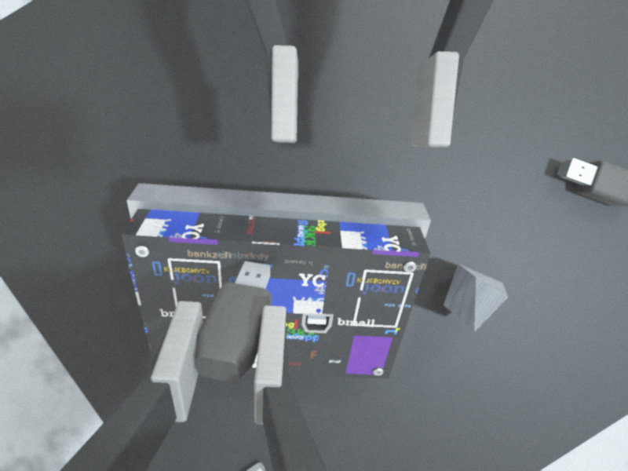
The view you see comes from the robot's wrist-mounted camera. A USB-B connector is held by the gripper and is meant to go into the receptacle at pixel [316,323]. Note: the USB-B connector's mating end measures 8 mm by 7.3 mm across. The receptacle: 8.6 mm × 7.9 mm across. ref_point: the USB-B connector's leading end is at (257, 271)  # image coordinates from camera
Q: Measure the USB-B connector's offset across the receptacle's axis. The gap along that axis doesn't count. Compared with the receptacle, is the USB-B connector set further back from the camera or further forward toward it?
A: Further forward
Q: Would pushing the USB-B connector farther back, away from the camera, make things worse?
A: No
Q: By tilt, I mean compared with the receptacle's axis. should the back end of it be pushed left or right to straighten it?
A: right
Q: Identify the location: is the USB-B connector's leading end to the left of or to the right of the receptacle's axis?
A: left
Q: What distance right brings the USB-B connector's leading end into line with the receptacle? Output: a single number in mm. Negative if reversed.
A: +20.7
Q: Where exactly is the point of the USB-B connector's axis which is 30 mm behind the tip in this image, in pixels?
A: (226, 347)
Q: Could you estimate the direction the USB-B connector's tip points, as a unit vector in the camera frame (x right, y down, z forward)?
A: [0.15, -0.56, 0.81]
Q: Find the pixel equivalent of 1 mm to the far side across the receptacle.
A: 1.9
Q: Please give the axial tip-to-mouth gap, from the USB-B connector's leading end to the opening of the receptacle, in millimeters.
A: 2.2 mm
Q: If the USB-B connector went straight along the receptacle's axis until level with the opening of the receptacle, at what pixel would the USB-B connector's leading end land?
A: (258, 267)
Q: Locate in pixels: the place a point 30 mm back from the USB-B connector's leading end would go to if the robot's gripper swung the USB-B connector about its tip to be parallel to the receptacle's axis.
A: (245, 350)
